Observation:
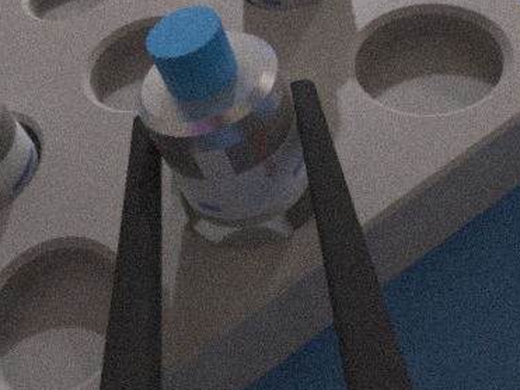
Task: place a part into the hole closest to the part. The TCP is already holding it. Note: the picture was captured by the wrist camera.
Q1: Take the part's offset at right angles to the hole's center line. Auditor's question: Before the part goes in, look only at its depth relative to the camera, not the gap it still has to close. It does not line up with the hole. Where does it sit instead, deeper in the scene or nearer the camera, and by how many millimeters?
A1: Nearer the camera, 1.6 mm

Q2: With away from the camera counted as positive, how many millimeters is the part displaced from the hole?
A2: -1.6 mm

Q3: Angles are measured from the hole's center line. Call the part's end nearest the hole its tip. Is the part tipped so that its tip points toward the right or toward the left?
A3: Its tip points toward the right.

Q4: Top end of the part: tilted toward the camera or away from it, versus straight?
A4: Away

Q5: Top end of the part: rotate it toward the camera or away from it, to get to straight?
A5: Toward

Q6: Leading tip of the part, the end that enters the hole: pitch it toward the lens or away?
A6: Away
